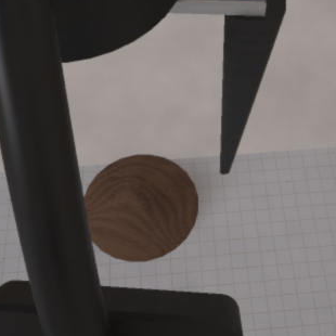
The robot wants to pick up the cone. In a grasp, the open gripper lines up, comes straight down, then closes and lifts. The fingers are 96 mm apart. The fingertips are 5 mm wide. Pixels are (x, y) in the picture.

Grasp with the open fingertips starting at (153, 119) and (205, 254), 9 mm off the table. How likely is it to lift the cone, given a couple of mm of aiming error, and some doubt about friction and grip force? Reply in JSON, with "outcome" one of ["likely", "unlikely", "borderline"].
{"outcome": "unlikely"}
